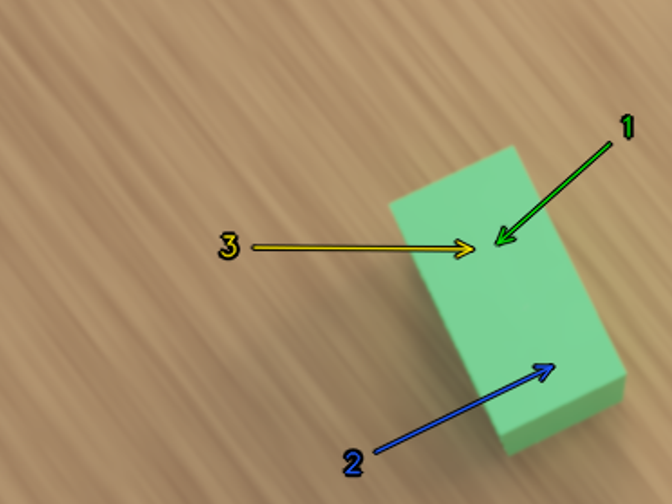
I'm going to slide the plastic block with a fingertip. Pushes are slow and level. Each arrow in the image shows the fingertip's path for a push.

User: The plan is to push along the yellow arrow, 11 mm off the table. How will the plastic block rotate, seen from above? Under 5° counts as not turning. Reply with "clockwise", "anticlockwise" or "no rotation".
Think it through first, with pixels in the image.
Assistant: The push goes from (254, 247) to (471, 249).
In the image, it goes mostly right.
The center of mass is at (510, 306). Projected to the push's height, it's at (512, 313).
The push's line passes above the center of mass.
Pushing right, above the center of mass, turns it clockwise.
Answer: clockwise
